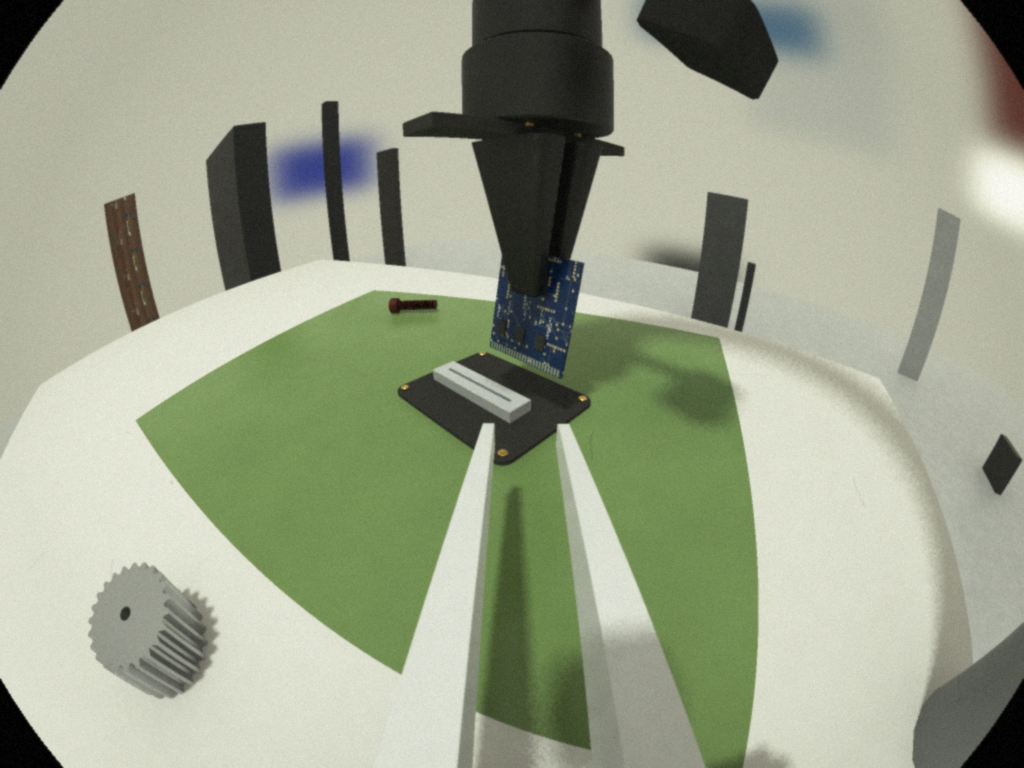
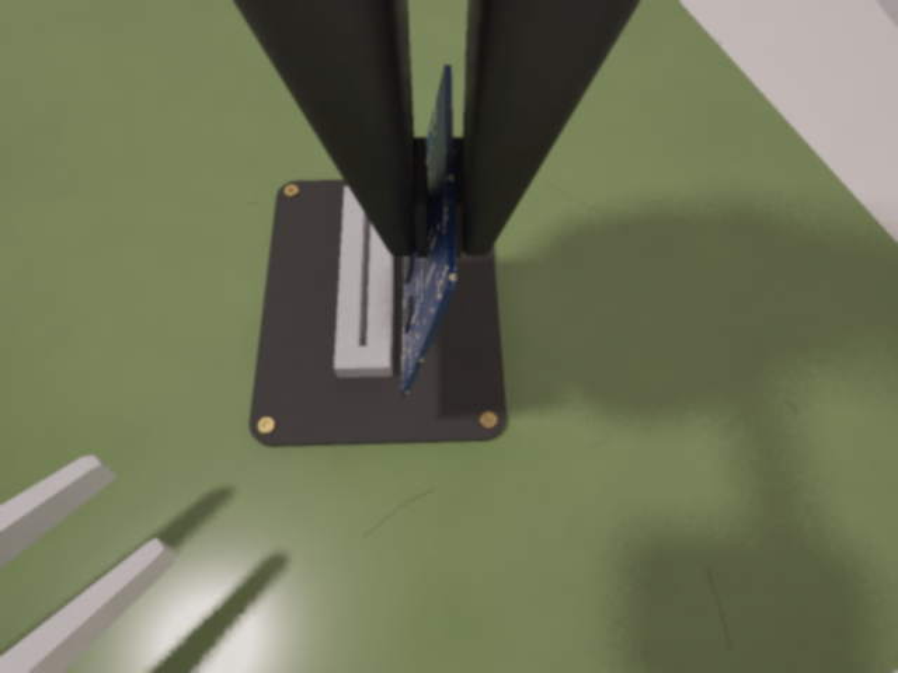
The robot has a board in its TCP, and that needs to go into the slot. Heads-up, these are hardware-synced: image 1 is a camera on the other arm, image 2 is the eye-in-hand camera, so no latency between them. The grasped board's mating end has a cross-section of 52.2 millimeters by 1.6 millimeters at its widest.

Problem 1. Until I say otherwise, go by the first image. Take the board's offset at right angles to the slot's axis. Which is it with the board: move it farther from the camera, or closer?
Move it farther from the camera, 6.8 mm.
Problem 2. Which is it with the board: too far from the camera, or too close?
Too close to the camera, 6.8 mm.
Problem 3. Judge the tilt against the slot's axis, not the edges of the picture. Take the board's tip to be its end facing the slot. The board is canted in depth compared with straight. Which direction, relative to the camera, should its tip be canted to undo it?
Away from the camera
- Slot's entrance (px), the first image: (477, 383)
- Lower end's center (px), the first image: (523, 361)
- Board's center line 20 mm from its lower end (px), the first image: (529, 325)
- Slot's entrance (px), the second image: (365, 269)
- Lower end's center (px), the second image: (406, 305)
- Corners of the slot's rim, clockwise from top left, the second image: (364, 201), (371, 201), (366, 345), (359, 345)
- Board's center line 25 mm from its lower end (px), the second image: (421, 256)
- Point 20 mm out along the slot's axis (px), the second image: (357, 231)
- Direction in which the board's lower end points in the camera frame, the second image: [-0.19, 0.42, 0.89]
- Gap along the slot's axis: 16.7 mm
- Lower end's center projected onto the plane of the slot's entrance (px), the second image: (409, 332)
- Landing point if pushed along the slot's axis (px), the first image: (522, 388)
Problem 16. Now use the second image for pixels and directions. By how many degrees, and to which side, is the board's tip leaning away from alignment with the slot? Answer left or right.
11 degrees, left
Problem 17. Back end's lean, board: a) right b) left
a
